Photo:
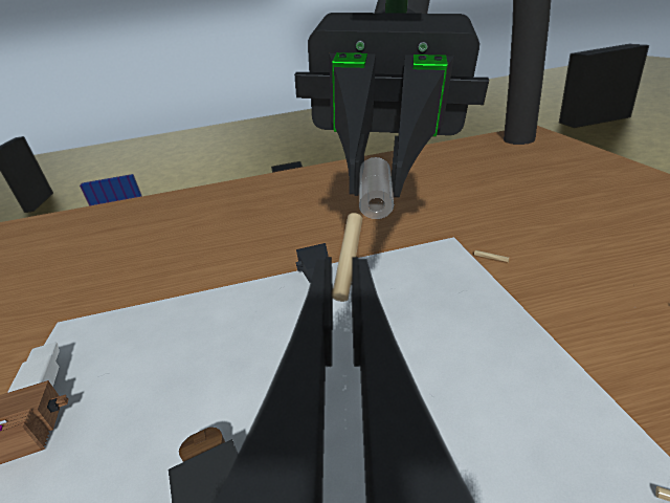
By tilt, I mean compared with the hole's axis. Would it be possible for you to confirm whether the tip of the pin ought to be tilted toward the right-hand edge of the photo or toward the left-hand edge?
It ought to be tilted toward the left-hand edge.
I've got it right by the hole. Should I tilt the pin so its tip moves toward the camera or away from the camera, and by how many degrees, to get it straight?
Tip away from the camera, 14°
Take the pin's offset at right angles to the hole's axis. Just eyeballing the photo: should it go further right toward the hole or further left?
It should go further right.
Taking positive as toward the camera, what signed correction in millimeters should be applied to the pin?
-8.2 mm
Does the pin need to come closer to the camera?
No.
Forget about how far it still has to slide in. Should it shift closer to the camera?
No
